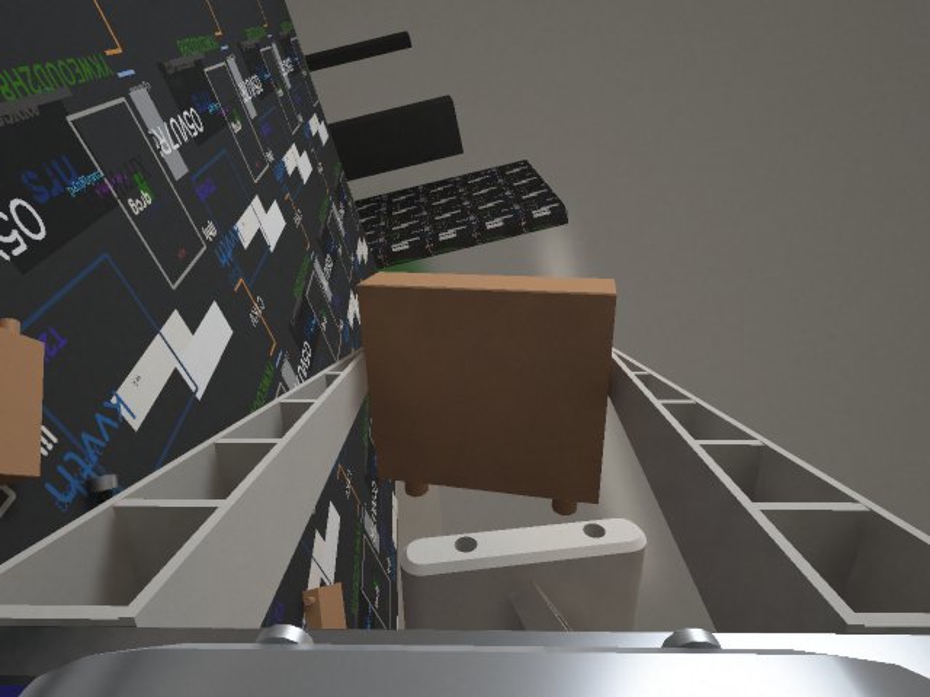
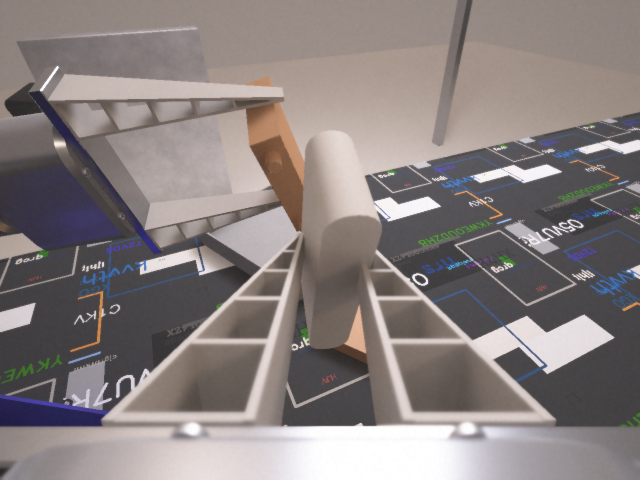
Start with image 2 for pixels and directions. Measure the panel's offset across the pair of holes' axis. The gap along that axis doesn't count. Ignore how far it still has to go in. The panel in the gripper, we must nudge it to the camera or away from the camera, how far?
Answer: To the camera, 15 mm.

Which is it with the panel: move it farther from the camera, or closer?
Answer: Move it closer to the camera, 15 mm.

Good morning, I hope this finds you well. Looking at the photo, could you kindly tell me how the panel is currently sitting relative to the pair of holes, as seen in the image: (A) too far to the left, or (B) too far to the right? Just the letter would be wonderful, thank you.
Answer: A

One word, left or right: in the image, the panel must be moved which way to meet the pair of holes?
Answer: right

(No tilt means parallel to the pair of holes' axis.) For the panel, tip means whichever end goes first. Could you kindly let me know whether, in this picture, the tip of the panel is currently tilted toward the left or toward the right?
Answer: The tip is tilted toward the right.
